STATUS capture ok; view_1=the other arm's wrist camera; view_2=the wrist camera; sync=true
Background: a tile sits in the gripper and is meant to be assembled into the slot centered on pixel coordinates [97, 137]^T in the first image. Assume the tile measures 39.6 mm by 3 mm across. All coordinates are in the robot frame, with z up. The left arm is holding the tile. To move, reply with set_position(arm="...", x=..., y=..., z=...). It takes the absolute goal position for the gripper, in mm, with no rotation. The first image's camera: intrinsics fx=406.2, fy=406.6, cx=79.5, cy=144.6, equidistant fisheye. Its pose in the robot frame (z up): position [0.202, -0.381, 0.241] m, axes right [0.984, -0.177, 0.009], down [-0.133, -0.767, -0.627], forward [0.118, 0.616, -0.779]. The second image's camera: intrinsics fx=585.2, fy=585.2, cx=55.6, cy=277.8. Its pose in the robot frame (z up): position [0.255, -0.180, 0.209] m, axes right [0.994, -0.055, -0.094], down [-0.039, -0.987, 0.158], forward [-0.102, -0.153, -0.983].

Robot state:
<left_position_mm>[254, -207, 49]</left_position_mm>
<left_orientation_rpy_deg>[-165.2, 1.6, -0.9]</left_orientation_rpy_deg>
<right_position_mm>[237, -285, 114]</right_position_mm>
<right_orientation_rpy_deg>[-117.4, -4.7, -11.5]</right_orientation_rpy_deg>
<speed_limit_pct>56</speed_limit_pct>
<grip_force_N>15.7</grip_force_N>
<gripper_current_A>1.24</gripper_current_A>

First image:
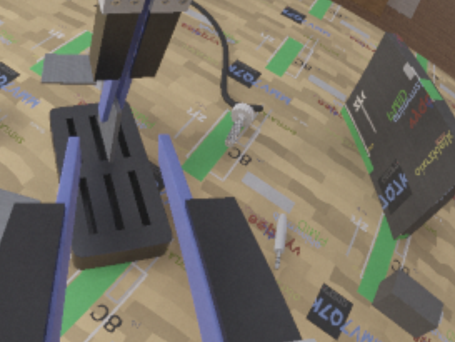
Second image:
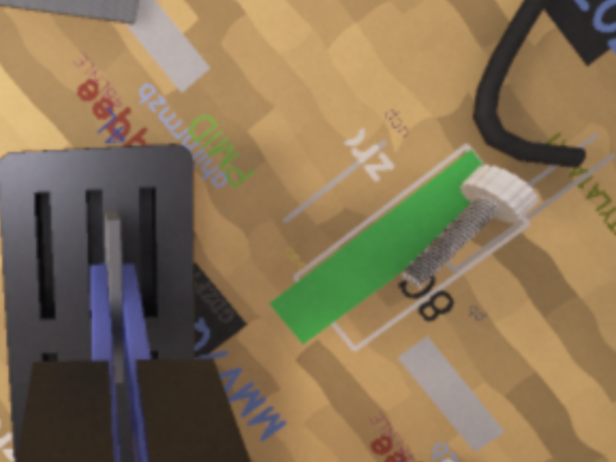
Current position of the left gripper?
[254, -207, 49]

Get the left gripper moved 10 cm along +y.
set_position(arm="left", x=254, y=-107, z=49)

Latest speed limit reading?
56%
